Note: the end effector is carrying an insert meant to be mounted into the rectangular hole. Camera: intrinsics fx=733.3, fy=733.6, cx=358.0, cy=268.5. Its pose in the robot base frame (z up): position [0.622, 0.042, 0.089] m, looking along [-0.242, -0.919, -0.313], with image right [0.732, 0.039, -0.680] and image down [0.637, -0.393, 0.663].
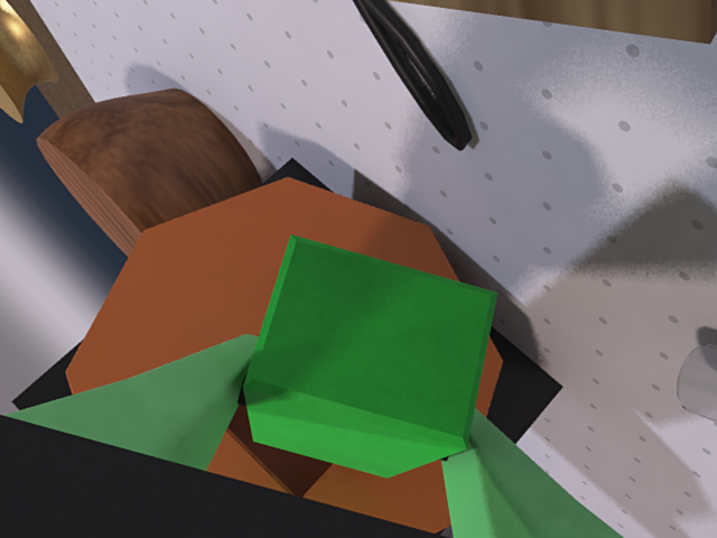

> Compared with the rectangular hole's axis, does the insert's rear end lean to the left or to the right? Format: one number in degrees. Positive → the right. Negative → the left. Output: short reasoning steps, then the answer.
Tip at (333, 410)
50 mm back along its center line: (356, 371)
If it were straight, that would be at (335, 350)
The difference has a component of 21.1 px to the right
At about 5.56 px/mm, that's 21.1 / 5.56 = 3.8 mm
Its rear end leans asin(3.8 / 50) = 4° that way, so its tip points to the left
Answer: 4

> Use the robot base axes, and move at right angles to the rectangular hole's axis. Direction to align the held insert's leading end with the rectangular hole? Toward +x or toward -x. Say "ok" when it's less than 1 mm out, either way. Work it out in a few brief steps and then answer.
Move to the right ≈ -11.8 mm, along [0.73, 0.00, -0.68]
Move toward the bottom of the picture ≈ -2.9 mm, along [0.68, 0.00, 0.73]
x: -11.8 × 0.73 + -2.9 × 0.68 = -10.6 mm
Answer: -x

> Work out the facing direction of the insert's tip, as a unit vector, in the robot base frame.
[-0.10, -0.99, 0.00]

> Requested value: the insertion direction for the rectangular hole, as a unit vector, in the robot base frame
[0.00, -1.00, 0.00]

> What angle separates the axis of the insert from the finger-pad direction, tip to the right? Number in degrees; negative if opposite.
0

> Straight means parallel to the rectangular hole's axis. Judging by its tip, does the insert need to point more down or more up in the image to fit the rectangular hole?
down

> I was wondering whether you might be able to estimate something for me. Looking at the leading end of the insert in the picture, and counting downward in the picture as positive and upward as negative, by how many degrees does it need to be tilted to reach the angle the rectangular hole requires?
+4°

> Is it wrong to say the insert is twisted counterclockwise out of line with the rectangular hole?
No

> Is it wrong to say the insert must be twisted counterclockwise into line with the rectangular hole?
Yes

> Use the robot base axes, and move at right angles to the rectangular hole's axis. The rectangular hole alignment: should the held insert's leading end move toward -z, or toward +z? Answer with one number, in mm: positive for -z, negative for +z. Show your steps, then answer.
Move to the right ≈ -11.8 mm, along [0.73, 0.00, -0.68]
Move toward the bottom of the picture ≈ -2.9 mm, along [0.68, 0.00, 0.73]
z: -11.8 × -0.68 + -2.9 × 0.73 = 5.9 mm
Answer: -5.9

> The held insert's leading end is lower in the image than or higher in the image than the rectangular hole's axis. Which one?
lower
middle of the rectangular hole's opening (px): (287, 406)
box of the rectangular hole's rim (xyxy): [198, 323, 376, 499]
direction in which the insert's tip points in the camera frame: [-0.11, 0.32, 0.94]
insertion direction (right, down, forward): [-0.04, 0.39, 0.92]
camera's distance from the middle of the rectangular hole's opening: 19.2 cm
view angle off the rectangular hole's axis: 13 deg
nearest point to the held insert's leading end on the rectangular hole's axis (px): (285, 398)
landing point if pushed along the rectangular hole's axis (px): (333, 418)
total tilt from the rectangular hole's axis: 6 deg
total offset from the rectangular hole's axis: 12.1 mm
